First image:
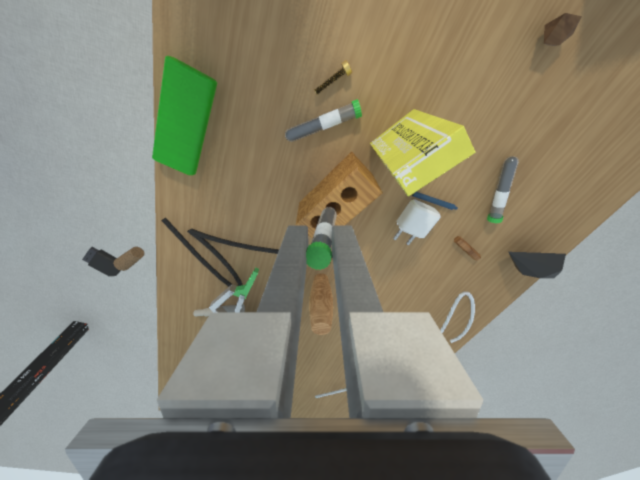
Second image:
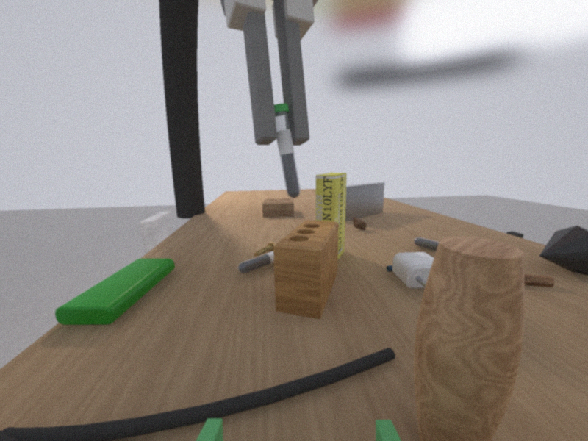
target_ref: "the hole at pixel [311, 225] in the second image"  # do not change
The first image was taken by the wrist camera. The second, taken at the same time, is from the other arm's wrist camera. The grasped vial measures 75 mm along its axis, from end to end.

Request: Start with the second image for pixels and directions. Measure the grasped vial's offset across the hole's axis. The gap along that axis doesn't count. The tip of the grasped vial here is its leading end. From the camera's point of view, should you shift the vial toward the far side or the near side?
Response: The far side

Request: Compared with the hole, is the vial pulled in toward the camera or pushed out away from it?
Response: Pulled in

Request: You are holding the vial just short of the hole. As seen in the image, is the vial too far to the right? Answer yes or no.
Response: No

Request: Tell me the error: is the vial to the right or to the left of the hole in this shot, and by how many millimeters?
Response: To the left, 14.8 millimeters

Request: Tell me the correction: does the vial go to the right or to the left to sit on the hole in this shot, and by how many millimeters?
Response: To the right, 14.8 millimeters

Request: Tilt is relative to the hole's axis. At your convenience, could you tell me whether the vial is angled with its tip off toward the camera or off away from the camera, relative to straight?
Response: Toward

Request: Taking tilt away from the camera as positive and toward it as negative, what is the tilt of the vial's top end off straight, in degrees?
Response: +2.8°

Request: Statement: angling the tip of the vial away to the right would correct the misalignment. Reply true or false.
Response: false
